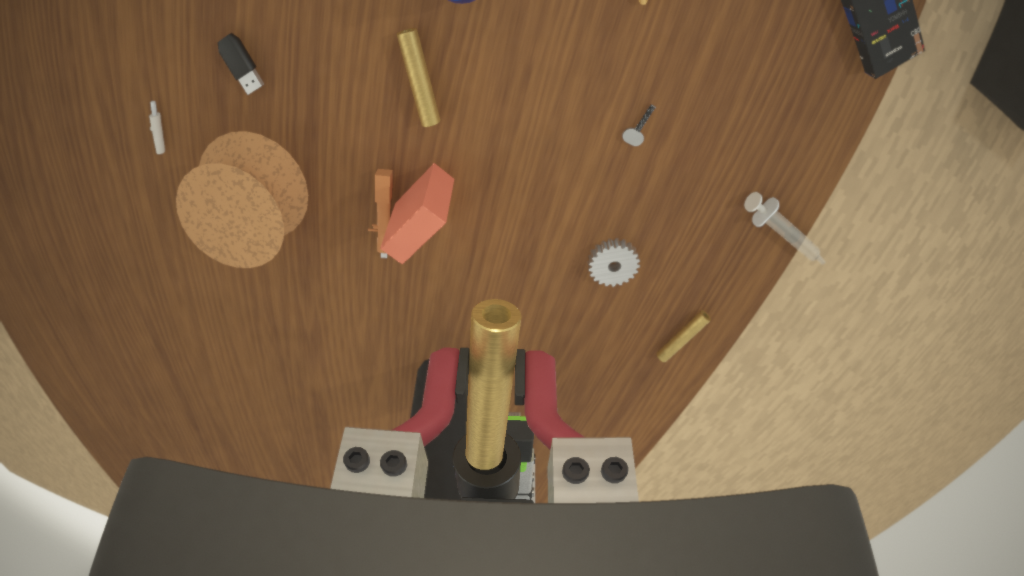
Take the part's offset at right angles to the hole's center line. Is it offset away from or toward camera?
Toward
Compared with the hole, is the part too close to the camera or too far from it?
Too close
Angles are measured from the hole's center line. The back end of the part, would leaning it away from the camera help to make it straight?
No
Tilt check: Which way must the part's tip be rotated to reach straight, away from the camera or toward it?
The tip must be rotated 6° away from the camera.
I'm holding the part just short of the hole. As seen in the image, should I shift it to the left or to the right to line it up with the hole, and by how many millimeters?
To the right, 0.8 mm
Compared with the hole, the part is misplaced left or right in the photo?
Left
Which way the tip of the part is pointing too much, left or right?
It points too much to the left.
